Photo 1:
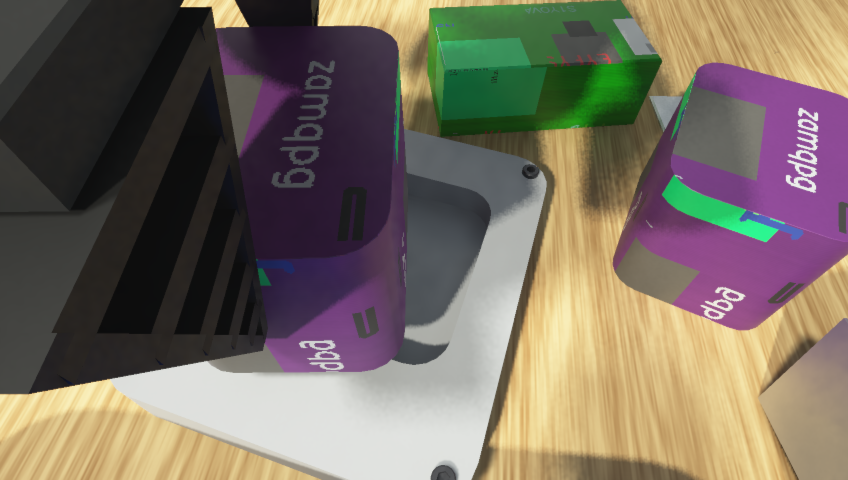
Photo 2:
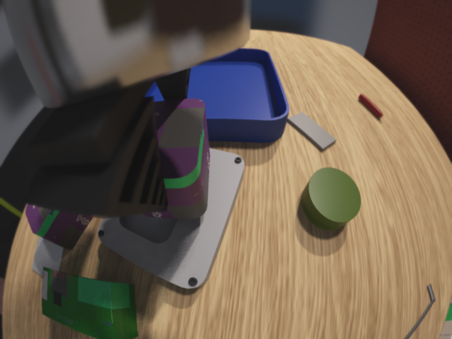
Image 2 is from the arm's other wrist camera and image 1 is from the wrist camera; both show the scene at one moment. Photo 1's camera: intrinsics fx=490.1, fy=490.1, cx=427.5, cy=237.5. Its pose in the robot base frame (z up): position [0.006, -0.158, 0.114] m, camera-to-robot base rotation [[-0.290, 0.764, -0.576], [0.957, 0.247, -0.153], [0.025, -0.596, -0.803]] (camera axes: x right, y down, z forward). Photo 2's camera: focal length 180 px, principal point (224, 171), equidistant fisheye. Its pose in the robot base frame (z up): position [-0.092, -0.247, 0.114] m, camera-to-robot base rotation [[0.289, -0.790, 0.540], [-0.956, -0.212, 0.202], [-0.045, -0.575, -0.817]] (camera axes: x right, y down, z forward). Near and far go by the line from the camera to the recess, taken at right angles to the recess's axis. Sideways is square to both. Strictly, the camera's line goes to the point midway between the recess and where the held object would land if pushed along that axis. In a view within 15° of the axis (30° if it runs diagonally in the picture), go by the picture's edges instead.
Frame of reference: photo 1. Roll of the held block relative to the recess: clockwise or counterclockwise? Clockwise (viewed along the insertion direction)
counterclockwise

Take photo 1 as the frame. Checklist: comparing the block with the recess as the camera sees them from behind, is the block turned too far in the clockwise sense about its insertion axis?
No

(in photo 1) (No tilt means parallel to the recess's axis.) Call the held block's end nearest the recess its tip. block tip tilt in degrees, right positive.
2

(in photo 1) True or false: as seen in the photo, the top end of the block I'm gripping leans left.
True

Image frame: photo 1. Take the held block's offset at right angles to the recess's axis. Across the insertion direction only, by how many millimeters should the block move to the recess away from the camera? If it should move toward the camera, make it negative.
+5 mm

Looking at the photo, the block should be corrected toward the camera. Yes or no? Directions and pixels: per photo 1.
No

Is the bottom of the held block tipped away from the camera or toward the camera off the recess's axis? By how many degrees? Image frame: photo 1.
0°

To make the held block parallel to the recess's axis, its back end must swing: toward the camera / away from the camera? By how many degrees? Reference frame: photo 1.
0°
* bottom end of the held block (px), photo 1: (315, 257)
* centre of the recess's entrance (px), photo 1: (392, 251)
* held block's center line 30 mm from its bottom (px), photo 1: (281, 160)
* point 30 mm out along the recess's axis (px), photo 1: (387, 165)
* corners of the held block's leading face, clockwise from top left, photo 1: (249, 171), (408, 170), (403, 371), (191, 373)
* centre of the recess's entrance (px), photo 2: (155, 199)
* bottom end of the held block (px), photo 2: (176, 178)
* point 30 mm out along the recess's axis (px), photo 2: (136, 173)
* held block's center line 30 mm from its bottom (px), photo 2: (163, 144)
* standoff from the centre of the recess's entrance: 10 mm
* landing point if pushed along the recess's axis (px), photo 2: (180, 186)
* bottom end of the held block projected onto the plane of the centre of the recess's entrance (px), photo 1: (322, 282)

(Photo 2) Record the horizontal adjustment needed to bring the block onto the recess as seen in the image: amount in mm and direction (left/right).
18 mm left

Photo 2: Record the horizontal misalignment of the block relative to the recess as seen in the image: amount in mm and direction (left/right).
18 mm right

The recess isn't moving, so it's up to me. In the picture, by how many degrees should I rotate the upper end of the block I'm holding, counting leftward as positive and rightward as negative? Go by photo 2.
2°

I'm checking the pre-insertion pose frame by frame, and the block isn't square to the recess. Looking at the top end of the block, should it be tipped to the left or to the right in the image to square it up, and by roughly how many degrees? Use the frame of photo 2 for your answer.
To the left, about 2°
